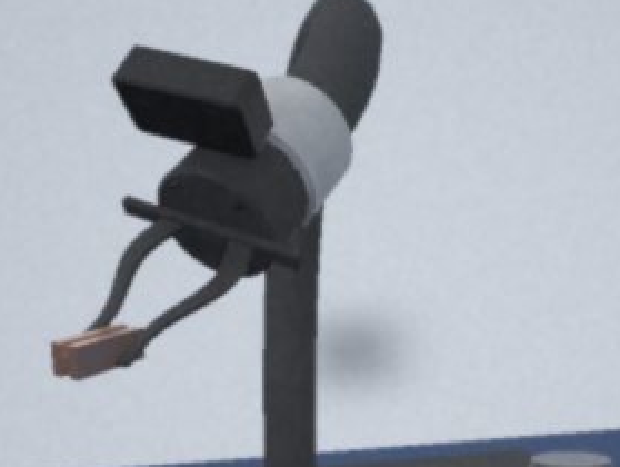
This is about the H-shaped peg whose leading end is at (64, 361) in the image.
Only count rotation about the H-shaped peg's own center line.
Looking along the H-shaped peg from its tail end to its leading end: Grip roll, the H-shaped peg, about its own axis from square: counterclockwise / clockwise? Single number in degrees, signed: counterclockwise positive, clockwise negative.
-13
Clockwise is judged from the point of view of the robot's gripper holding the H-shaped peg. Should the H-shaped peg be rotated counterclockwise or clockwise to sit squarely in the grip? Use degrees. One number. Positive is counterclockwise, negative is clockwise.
13
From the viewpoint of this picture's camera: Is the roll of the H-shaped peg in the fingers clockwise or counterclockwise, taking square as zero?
Counterclockwise
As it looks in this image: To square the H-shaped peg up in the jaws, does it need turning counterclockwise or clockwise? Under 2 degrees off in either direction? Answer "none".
Clockwise
